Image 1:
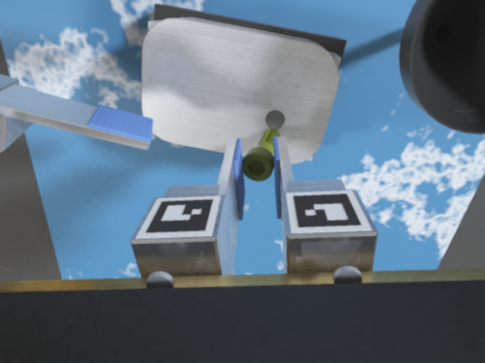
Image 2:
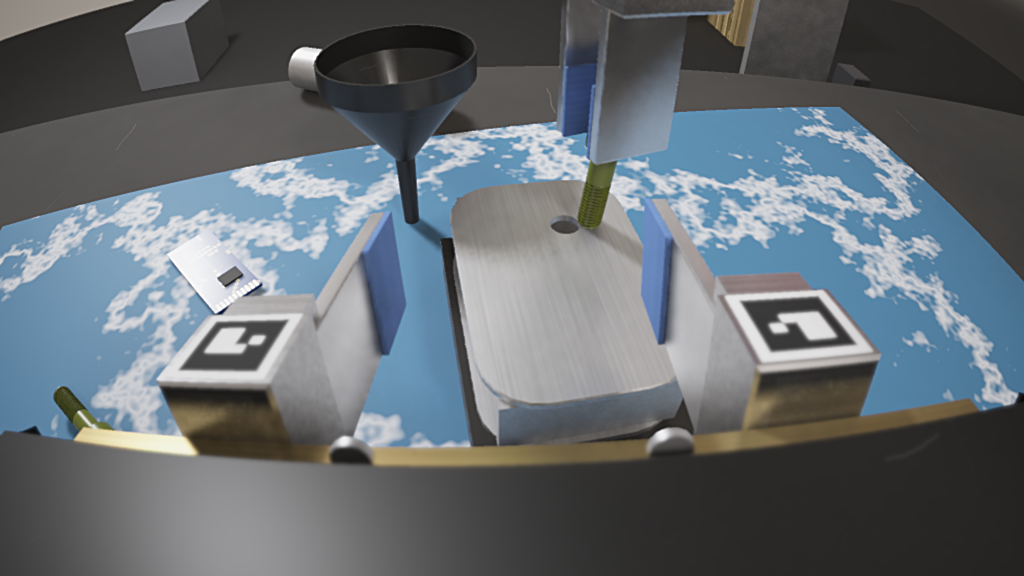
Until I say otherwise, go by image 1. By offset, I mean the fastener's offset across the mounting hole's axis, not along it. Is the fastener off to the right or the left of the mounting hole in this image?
The left

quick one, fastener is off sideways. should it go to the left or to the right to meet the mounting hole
to the right

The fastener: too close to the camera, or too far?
Too far

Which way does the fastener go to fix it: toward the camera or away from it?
Toward the camera, 7.7 mm.

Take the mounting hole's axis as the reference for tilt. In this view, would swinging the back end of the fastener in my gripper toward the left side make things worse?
Yes
